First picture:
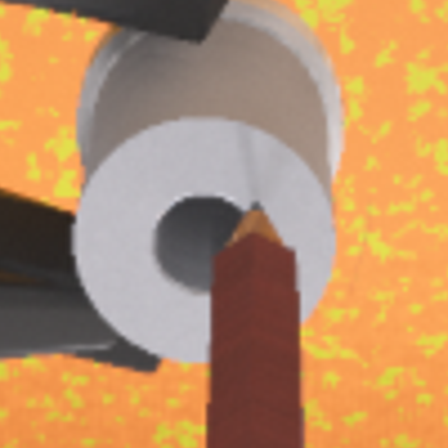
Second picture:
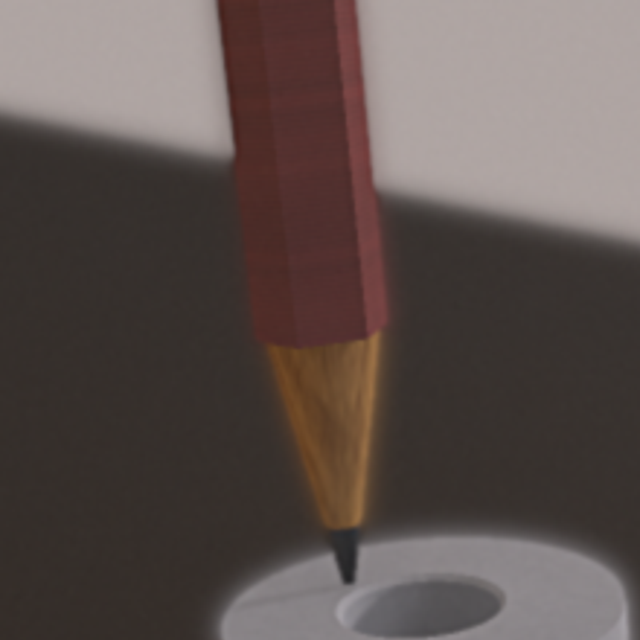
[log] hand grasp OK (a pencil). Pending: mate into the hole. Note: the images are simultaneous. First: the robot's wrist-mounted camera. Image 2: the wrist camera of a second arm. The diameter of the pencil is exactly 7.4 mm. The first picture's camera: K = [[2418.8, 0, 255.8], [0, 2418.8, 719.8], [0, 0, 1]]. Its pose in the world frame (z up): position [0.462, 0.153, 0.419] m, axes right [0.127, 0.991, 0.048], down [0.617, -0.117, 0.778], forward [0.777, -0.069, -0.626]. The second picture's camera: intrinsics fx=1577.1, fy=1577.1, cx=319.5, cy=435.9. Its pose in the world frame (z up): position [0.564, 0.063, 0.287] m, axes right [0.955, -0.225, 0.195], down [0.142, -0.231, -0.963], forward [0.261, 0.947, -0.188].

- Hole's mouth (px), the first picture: (204, 244)
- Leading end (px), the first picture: (256, 206)
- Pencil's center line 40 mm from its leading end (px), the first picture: (256, 427)
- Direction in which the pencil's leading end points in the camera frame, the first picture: [0.00, -0.55, 0.83]
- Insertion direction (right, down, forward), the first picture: [0.00, -0.55, 0.83]
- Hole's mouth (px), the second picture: (420, 604)
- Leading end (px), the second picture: (349, 582)
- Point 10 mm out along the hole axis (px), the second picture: (403, 424)
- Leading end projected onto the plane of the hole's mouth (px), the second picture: (349, 584)
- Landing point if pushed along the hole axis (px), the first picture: (256, 205)
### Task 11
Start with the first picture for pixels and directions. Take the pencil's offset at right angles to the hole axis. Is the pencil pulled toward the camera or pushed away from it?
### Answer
pulled
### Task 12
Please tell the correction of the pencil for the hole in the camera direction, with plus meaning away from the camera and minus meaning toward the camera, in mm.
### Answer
+3.5 mm
